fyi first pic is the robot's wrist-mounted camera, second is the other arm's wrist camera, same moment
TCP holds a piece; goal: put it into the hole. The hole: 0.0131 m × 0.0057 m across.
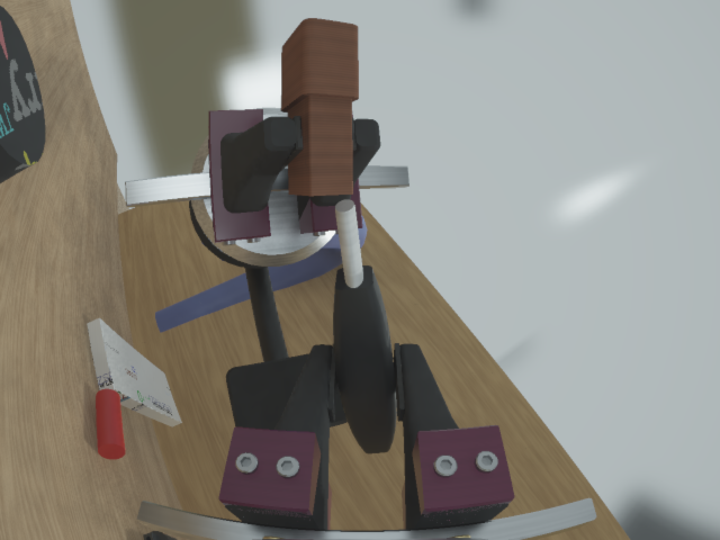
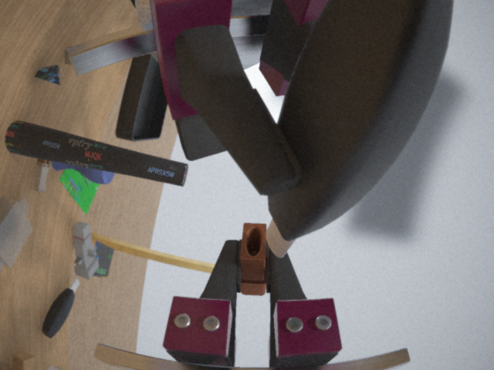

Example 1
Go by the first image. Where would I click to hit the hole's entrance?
[318, 194]
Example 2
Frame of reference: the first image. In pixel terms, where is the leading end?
[344, 205]
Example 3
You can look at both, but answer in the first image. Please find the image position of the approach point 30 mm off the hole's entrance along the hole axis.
[323, 319]
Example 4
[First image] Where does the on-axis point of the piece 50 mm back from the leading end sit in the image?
[366, 366]
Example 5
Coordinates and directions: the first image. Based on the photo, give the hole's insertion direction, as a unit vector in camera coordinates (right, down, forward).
[-0.01, -0.97, -0.25]
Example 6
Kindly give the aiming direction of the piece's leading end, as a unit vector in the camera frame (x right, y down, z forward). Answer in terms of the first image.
[-0.11, -0.90, -0.42]
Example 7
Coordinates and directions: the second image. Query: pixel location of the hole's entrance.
[254, 240]
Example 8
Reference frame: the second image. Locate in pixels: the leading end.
[274, 244]
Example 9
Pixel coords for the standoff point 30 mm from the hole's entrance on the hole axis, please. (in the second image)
[253, 187]
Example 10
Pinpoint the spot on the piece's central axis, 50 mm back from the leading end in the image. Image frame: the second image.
[328, 148]
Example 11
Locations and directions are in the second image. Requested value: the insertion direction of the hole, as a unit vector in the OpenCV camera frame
[0.02, 0.70, 0.71]
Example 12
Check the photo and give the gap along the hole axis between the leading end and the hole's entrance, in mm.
3.1 mm
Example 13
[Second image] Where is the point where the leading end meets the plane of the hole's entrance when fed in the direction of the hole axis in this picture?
[273, 248]
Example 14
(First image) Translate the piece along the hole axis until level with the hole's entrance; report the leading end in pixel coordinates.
[344, 192]
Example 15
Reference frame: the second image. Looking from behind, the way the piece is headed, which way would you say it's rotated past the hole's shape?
Counterclockwise.
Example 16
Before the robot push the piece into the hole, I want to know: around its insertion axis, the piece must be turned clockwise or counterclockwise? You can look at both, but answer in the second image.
Clockwise
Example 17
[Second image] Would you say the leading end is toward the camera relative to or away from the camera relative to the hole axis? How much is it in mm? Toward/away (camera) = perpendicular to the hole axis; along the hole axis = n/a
toward, 2.8 mm
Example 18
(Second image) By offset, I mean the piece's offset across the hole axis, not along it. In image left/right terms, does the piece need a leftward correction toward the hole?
Yes
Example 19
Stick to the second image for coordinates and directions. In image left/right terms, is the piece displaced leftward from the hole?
No
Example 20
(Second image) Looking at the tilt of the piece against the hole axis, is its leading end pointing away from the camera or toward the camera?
away
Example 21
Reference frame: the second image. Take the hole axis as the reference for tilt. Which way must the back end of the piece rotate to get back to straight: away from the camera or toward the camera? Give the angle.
Away from the camera, 7°
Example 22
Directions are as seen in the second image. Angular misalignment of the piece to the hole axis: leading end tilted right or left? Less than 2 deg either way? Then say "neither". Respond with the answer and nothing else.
left
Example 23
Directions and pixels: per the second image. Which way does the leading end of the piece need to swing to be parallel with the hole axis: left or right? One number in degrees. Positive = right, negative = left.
10
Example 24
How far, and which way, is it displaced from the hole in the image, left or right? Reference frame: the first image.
6.0 mm right
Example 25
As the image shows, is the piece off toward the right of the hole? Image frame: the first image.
Yes
